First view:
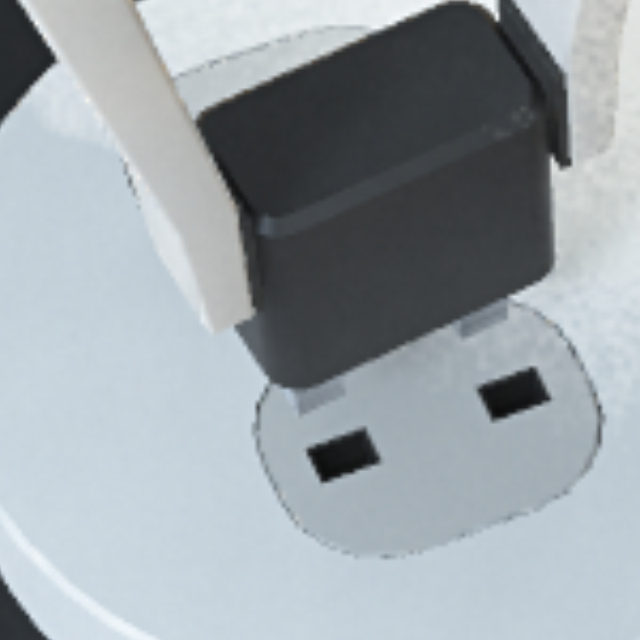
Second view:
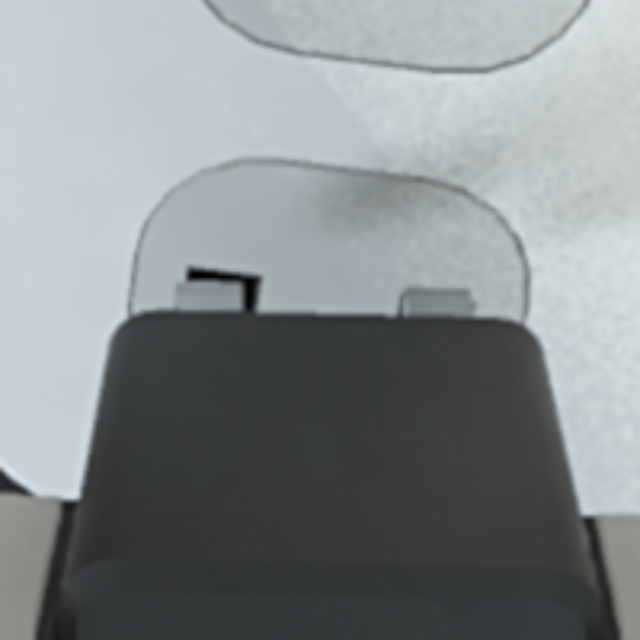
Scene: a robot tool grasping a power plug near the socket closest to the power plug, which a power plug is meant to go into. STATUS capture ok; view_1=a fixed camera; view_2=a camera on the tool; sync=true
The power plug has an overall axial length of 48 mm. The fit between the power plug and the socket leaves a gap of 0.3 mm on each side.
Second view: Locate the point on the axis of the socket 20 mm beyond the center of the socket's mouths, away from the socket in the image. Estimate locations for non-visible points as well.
[329, 435]
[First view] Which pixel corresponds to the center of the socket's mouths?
[429, 424]
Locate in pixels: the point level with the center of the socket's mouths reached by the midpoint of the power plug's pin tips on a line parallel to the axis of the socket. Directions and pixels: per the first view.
[400, 392]
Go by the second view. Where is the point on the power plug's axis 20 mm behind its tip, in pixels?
[324, 432]
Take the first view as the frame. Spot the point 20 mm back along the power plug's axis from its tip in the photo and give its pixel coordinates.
[384, 258]
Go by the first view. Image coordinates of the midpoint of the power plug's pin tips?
[395, 357]
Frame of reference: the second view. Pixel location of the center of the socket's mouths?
[328, 306]
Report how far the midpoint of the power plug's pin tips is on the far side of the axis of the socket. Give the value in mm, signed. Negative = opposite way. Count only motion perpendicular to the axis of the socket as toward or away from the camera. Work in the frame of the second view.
-5.8
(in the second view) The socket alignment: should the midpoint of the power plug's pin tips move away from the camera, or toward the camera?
away
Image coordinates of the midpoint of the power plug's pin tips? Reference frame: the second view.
[322, 299]
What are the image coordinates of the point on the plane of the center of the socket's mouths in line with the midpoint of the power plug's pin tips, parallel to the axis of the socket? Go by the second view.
[322, 257]
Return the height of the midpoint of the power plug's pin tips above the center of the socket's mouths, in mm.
7.4
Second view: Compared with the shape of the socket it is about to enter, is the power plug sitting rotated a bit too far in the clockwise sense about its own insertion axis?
No
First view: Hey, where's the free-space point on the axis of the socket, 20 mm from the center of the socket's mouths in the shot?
[418, 330]
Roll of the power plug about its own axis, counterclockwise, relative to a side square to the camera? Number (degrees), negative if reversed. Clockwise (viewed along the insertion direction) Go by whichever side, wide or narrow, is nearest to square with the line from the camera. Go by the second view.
-2
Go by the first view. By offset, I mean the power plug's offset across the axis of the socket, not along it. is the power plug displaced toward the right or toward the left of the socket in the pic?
toward the left
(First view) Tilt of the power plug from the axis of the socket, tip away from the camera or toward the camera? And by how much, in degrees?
1° toward
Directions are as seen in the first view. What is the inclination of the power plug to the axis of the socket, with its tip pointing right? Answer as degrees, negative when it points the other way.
0
